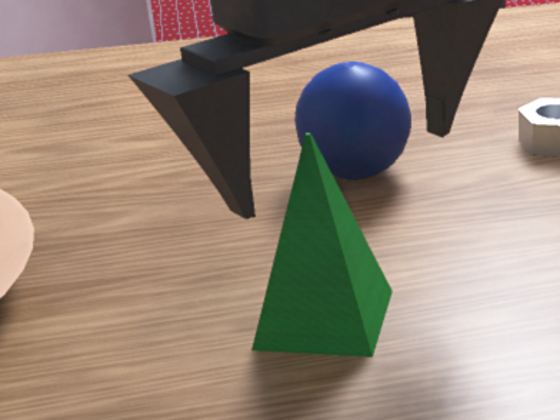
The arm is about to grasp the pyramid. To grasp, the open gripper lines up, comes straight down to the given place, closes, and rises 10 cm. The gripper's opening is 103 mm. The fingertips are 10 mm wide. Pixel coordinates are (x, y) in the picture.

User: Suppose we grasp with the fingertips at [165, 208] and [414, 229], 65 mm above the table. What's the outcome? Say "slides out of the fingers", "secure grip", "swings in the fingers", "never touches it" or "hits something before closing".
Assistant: never touches it
